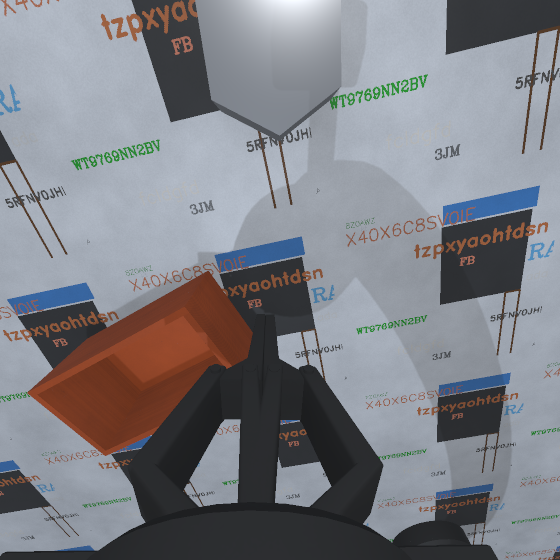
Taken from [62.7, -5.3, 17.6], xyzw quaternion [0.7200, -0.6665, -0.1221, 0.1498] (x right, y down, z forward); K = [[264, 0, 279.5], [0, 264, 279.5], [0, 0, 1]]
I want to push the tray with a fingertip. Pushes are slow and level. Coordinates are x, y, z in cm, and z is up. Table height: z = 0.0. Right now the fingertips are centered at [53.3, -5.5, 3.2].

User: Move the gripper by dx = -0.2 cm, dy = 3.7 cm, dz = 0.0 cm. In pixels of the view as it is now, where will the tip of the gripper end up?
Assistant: [206, 329]

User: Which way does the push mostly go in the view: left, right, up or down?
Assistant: left

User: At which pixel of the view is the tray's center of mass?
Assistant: [161, 356]

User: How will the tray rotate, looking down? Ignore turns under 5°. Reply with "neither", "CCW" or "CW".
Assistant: CCW

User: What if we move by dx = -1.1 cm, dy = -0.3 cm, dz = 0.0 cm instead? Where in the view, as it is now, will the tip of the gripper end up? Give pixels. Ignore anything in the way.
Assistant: [269, 344]

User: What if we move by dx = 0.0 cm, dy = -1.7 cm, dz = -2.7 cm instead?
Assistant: [289, 311]

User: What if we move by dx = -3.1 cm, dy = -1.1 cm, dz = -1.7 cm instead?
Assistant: [277, 353]
